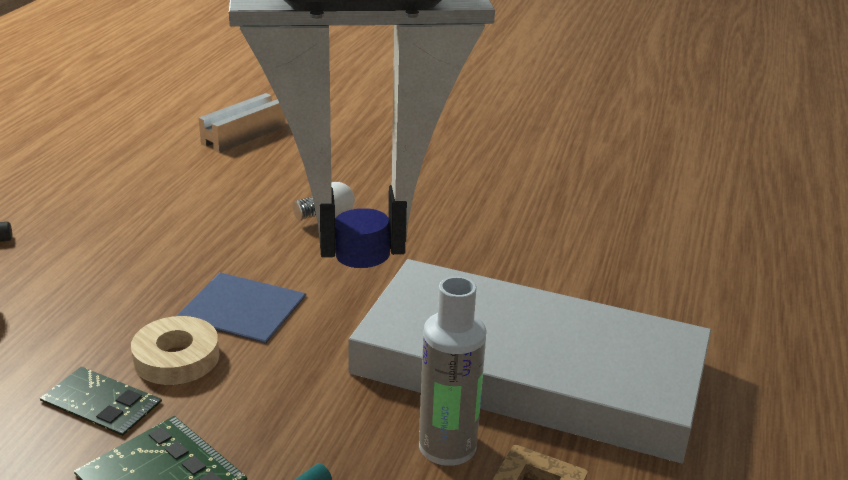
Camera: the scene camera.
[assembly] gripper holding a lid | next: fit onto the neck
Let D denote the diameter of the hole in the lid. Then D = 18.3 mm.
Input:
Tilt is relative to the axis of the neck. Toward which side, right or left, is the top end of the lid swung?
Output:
left

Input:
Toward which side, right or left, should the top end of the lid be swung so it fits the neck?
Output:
right

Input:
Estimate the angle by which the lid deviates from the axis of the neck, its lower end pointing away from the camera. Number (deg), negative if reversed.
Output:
-2

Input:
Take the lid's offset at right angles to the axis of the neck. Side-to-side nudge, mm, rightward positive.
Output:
41.4 mm

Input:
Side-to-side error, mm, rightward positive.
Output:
-41.4 mm

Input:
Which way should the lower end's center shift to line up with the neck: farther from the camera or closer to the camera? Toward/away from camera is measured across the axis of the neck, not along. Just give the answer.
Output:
farther

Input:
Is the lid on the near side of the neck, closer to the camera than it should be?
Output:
Yes
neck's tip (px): (457, 286)
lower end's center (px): (363, 254)
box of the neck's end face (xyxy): [439, 275, 476, 296]
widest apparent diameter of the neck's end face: 37 px
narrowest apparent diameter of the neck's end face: 21 px
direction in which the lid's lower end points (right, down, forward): [0.02, 0.87, 0.49]
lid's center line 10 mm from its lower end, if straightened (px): (363, 234)
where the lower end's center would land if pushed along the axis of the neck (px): (362, 294)
